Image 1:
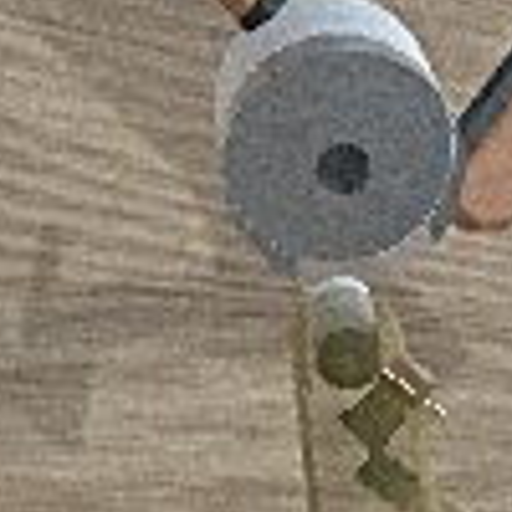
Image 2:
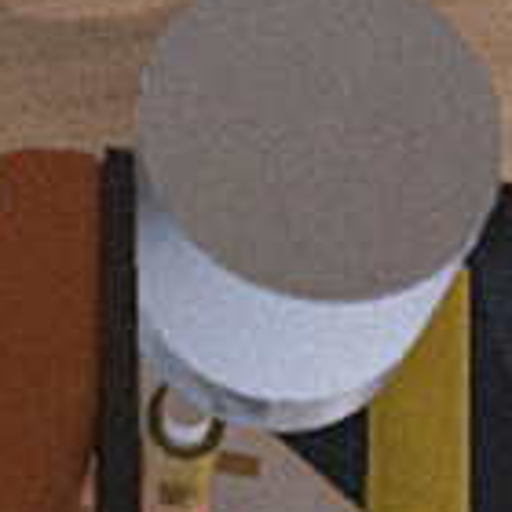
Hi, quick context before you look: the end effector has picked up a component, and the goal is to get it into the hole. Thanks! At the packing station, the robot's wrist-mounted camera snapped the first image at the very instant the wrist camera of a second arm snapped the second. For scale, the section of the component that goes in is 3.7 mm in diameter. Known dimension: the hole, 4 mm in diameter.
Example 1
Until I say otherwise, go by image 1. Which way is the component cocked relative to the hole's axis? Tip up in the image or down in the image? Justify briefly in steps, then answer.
Tip at (339, 305)
20 mm back along its center line: (362, 443)
If it were straight, that would be at (366, 420)
The difference has a component of 23.8 px down in the image
At about 18.28 px/mm, that's 23.8 / 18.28 = 1.3 mm
Its rear end leans asin(1.3 / 20) = 4° that way, so its tip points up in the image
Answer: Up
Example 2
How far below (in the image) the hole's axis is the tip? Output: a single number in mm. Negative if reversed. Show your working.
Tip at (339, 305), hole at (343, 170)
Gap along the axis ≈ 35.7 mm
Pushed straight in, it lands at (306, 160)
Its miss has a component of 10.1 px up in the image
Scale that way ≈ 13.42 px/mm
Offset = 10.1 / 13.42 = 0.8 mm
Answer: -0.8
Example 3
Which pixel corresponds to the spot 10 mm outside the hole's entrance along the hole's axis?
(353, 205)
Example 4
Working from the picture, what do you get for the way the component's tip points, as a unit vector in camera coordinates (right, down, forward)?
[0.02, -0.38, 0.92]
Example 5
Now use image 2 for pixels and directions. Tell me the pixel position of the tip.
(187, 403)
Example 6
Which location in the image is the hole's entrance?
(268, 276)
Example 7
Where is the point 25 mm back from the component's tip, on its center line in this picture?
(180, 460)
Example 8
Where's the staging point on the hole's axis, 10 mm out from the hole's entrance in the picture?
(252, 325)
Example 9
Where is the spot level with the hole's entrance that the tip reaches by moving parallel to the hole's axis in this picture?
(227, 252)
